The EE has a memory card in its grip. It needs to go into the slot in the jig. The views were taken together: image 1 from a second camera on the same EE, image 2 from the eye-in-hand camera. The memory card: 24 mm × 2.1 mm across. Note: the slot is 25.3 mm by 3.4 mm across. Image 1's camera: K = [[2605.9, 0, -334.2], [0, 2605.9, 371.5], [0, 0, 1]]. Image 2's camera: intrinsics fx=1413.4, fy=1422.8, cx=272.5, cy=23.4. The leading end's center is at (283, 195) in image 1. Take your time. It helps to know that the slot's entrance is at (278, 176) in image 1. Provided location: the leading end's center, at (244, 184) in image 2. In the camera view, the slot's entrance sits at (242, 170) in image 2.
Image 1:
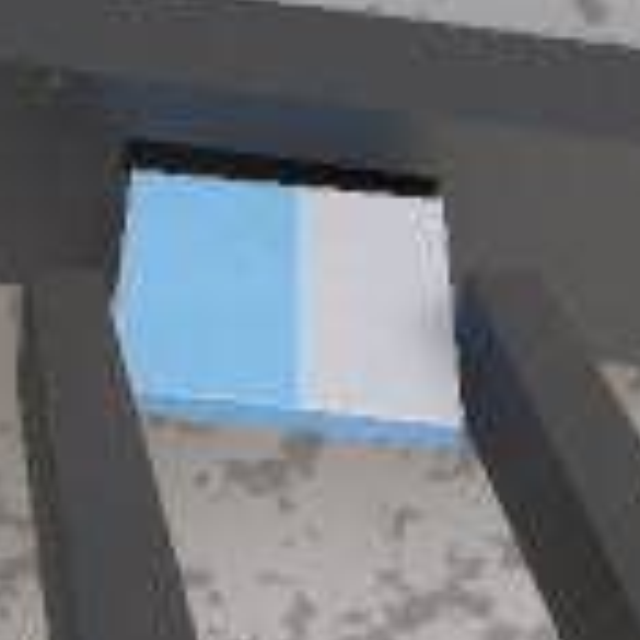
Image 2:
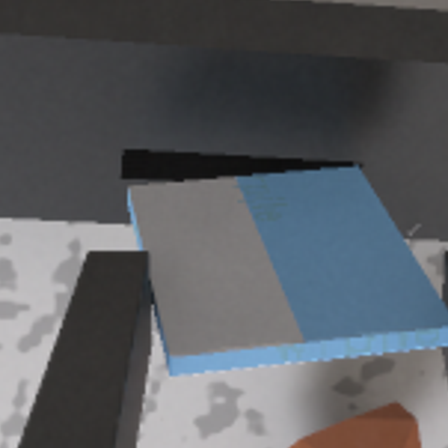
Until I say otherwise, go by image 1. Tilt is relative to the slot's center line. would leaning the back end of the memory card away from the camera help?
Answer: yes

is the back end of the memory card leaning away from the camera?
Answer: no

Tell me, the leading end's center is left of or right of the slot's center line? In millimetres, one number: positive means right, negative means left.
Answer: 0.1

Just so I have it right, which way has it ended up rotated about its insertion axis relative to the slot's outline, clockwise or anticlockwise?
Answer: Anticlockwise

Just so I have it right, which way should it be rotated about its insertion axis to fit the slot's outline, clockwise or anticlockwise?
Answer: Clockwise

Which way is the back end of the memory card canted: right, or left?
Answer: It's canted left.

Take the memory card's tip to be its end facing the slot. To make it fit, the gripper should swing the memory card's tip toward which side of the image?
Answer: Left
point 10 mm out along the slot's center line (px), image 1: (292, 238)
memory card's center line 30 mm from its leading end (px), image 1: (281, 401)
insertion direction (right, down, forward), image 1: [0.08, -0.54, 0.84]
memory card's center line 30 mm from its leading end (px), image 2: (310, 338)
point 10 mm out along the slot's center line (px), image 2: (249, 213)
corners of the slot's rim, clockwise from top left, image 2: (122, 148), (363, 162), (359, 191), (120, 178)
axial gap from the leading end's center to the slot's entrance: 3.3 mm
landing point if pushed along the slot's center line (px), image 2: (242, 171)
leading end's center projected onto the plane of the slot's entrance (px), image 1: (279, 175)

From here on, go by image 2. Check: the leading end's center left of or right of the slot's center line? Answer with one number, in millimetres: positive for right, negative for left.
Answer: -0.1
